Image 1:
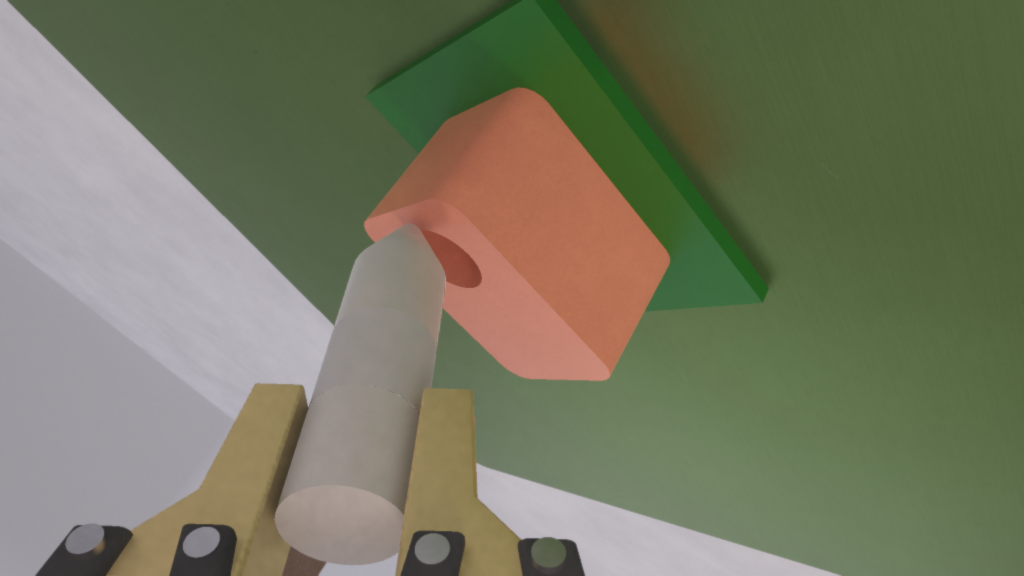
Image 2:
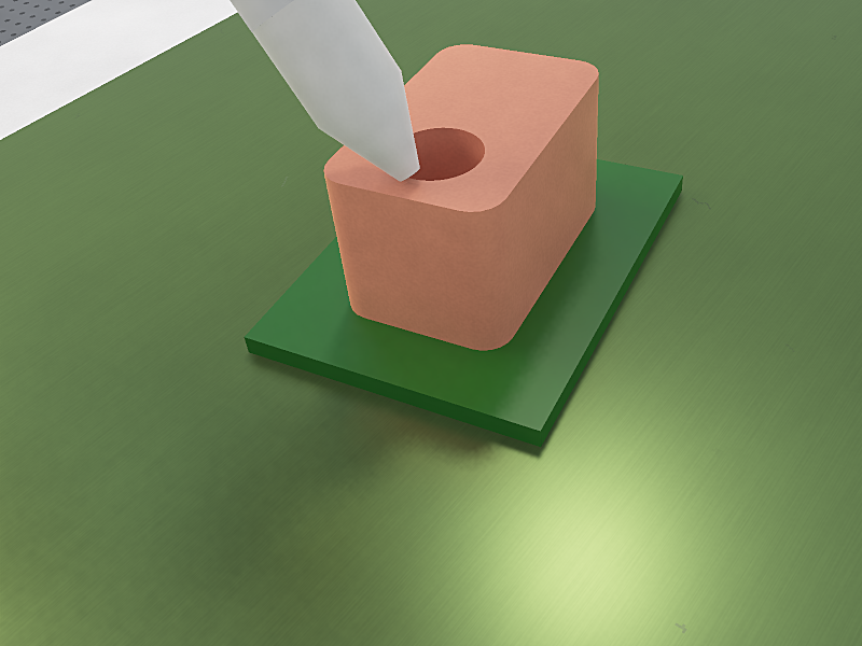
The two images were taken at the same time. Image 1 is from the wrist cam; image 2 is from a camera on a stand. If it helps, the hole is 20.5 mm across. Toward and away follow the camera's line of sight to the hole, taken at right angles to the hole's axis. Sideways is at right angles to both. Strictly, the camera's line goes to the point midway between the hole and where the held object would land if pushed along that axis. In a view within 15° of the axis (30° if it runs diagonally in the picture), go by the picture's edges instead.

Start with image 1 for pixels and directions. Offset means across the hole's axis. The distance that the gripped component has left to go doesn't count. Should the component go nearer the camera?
No
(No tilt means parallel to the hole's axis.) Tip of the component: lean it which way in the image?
Right
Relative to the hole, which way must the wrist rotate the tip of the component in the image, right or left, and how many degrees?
Right, 14 degrees
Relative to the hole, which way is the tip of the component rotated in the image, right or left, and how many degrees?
Left, 14 degrees
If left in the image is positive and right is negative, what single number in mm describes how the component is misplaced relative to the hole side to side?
+10.3 mm
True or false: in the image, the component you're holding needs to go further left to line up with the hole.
False
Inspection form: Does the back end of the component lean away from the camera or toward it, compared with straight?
The back end leans 32° toward the camera.
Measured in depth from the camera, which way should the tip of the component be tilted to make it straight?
Toward the camera
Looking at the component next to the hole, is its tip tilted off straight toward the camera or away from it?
Its tip is tilted off away from the camera.
